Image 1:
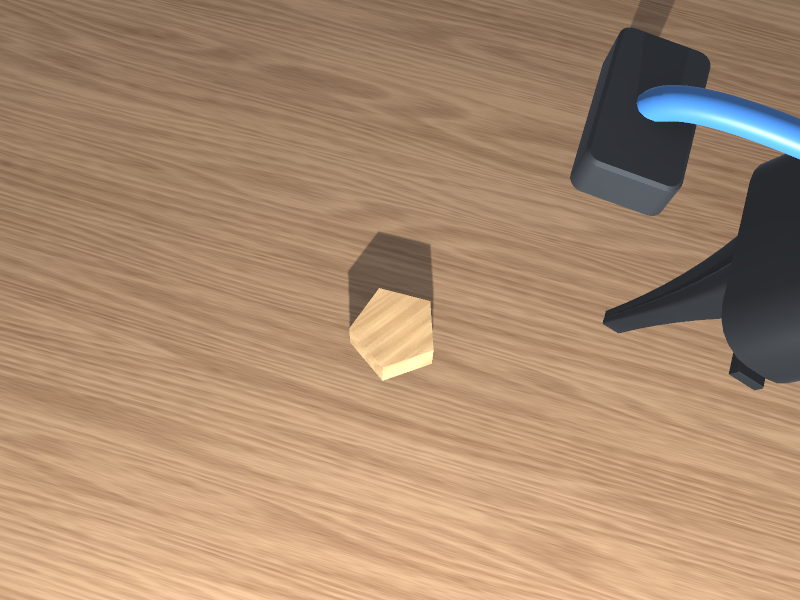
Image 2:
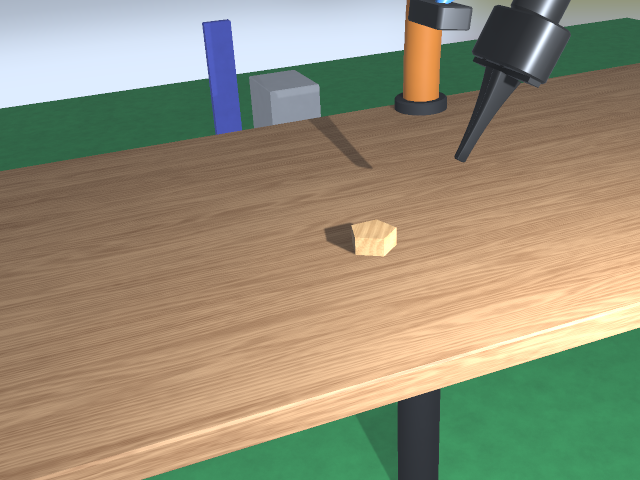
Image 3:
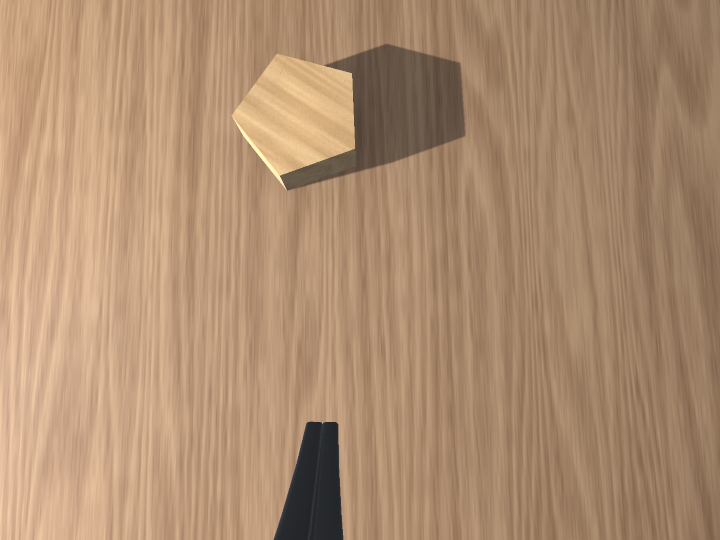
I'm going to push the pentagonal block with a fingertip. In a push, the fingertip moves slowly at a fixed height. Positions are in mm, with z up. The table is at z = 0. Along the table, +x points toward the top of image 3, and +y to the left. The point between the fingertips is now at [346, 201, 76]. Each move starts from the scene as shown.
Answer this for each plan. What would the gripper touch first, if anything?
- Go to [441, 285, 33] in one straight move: Nothing
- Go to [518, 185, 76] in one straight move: Nothing
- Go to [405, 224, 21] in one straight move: Nothing
